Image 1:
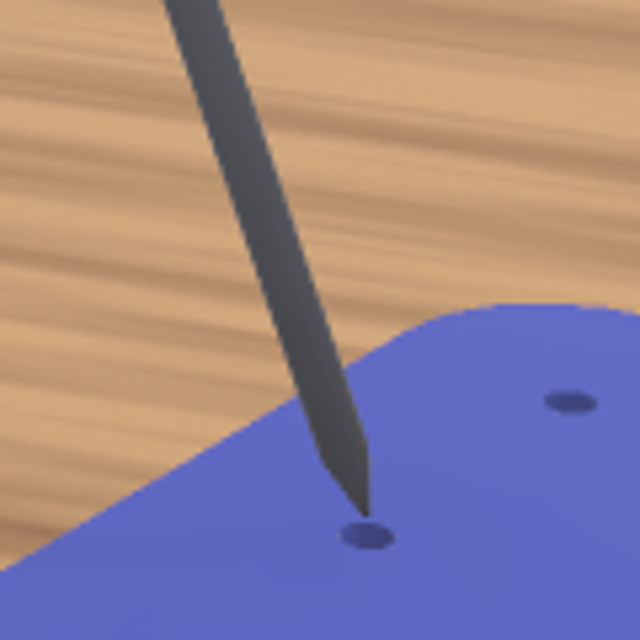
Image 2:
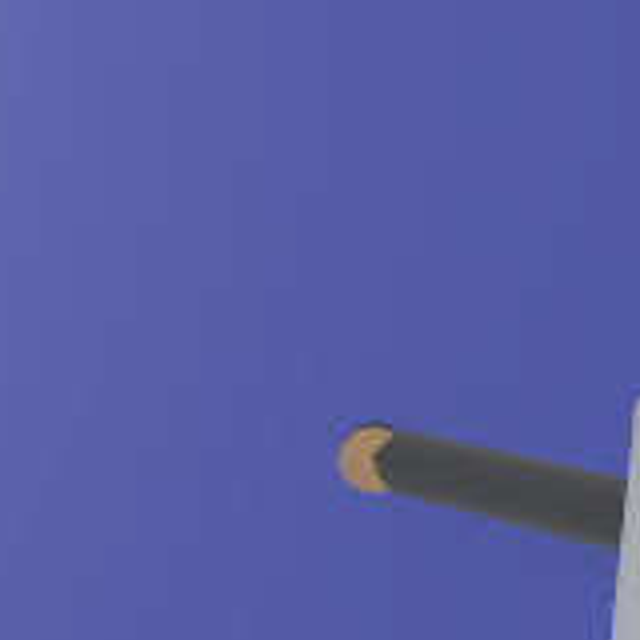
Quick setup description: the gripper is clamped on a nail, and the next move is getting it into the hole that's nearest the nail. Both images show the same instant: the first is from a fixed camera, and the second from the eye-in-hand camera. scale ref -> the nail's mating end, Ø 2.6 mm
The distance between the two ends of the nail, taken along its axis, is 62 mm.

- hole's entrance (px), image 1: (366, 535)
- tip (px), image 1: (366, 515)
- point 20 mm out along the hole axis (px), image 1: (394, 174)
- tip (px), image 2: (376, 456)
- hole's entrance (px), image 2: (374, 457)
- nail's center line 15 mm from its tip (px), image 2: (503, 486)
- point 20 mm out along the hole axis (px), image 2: (380, 408)
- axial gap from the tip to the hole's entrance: 1.1 mm
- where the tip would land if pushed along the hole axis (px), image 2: (375, 458)
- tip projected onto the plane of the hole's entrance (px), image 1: (364, 535)
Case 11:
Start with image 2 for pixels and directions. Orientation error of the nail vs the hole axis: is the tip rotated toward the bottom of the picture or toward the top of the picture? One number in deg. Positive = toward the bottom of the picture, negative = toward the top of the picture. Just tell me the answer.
-9
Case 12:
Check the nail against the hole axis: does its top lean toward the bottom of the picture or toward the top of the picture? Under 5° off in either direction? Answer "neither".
down
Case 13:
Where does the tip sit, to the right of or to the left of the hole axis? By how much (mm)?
0.1 mm right
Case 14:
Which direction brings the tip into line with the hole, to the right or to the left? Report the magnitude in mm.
0.1 mm left
